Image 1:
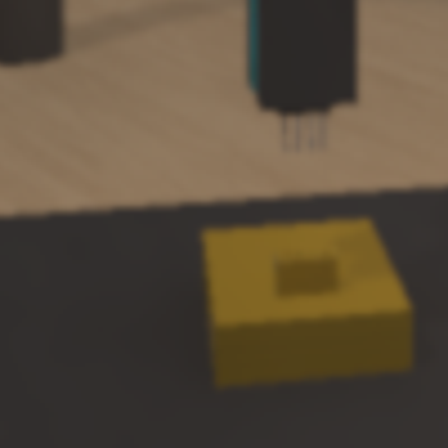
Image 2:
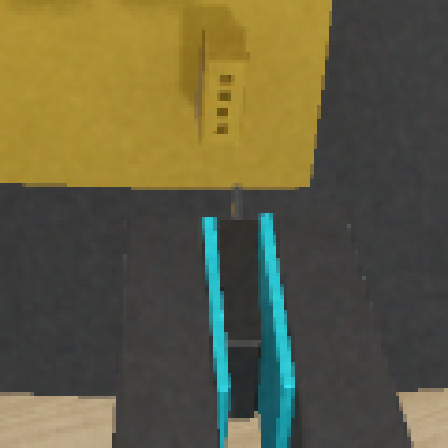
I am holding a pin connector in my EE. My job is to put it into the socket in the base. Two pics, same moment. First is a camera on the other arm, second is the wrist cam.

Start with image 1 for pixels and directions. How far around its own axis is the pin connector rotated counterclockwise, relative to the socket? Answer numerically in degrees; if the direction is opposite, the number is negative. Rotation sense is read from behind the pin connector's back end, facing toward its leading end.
3
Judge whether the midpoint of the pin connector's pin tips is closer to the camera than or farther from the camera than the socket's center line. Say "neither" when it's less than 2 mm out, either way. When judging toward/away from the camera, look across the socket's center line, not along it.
neither
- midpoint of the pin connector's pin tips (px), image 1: (304,151)
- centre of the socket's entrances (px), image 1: (306,252)
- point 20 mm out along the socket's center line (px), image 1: (304,152)
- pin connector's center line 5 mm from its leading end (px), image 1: (303,125)
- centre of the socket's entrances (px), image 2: (223,105)
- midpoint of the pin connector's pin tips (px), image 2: (235,213)
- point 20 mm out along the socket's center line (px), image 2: (233,210)
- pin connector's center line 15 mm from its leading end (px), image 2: (237,305)
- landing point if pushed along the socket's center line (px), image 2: (224,106)
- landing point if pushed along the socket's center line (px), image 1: (305,253)
